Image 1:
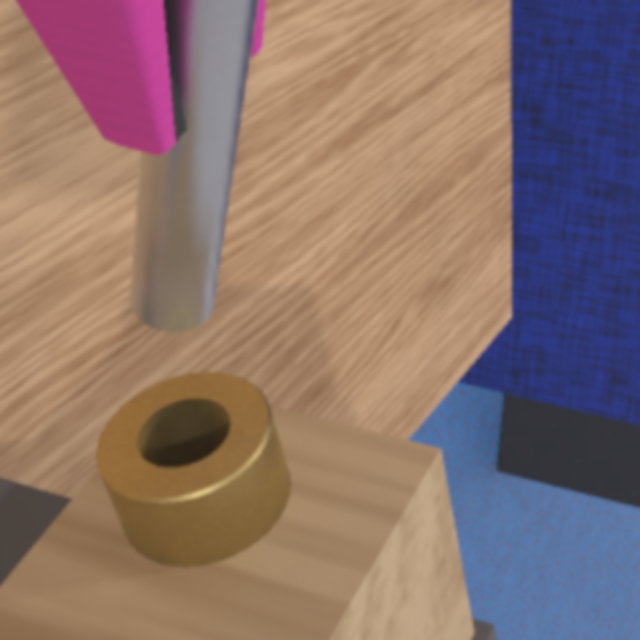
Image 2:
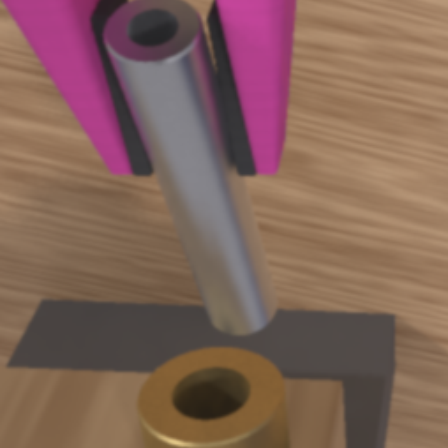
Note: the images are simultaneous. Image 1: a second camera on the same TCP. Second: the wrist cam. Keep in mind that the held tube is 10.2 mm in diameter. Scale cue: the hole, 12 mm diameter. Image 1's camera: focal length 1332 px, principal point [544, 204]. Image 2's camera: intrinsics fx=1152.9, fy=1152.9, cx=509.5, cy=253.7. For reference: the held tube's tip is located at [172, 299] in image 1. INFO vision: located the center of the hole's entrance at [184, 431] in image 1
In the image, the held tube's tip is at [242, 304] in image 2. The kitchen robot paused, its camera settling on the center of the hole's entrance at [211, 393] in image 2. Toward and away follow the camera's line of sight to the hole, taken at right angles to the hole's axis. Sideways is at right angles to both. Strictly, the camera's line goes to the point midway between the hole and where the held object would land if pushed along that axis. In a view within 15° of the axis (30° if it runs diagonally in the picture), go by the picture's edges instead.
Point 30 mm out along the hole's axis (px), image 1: [120, 251]
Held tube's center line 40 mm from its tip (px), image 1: [199, 56]
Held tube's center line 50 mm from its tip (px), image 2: [169, 78]
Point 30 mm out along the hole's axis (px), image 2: [188, 235]
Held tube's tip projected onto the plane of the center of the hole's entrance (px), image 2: [252, 390]
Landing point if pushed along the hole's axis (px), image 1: [204, 397]

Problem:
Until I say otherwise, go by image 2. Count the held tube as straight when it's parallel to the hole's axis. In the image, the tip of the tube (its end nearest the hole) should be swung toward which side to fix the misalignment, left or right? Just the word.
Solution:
left

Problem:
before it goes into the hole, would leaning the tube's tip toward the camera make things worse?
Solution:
no

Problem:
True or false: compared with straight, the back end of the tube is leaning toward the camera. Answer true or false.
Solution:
true
